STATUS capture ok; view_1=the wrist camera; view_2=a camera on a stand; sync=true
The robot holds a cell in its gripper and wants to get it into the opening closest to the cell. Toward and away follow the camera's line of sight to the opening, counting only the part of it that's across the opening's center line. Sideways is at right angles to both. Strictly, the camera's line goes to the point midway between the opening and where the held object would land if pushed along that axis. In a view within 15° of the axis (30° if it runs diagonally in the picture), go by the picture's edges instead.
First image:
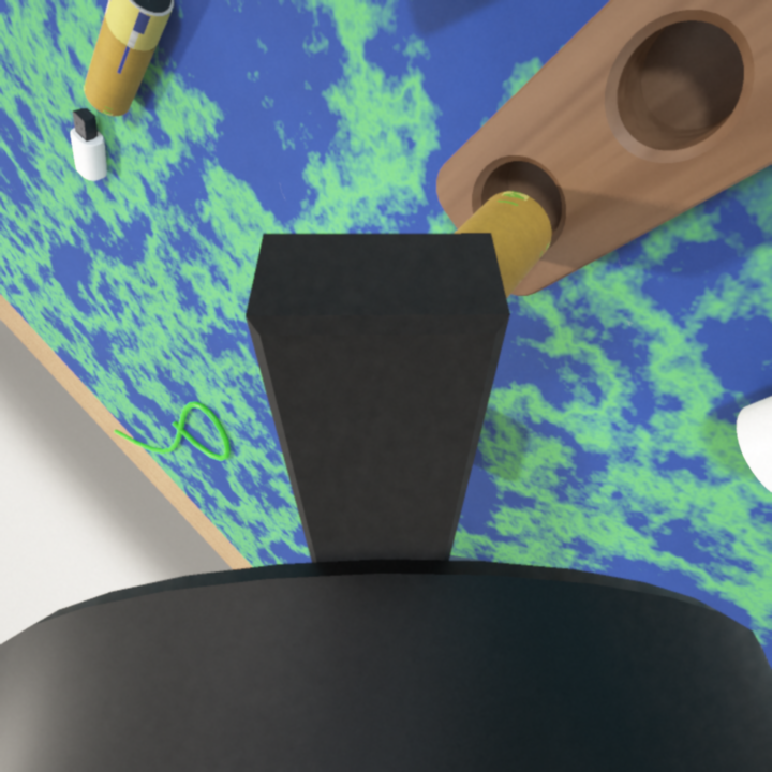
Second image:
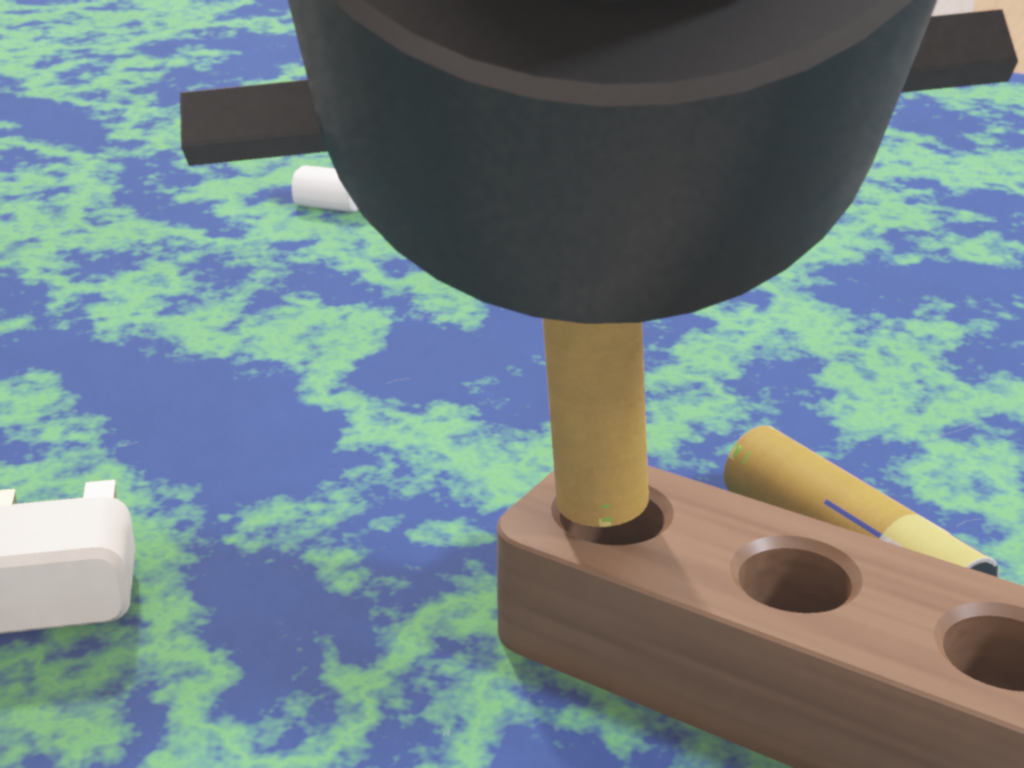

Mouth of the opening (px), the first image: [516, 208]
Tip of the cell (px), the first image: [515, 228]
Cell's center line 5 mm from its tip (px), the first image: [505, 238]
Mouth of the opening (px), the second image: [612, 510]
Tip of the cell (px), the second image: [602, 500]
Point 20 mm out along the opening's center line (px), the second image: [615, 424]
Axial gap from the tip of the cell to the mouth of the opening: 4.0 mm
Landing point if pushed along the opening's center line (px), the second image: [601, 517]
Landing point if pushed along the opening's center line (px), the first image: [522, 221]
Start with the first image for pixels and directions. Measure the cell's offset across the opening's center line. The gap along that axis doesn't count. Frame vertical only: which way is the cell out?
Toward the bottom
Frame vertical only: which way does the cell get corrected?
Toward the top
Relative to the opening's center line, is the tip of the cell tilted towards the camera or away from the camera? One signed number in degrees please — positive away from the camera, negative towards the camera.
-3
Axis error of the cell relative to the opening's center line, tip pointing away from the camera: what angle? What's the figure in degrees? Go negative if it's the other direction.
-3
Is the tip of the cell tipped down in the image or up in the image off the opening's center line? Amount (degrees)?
Up, 4 degrees
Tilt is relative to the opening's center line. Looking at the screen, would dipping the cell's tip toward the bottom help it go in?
Yes
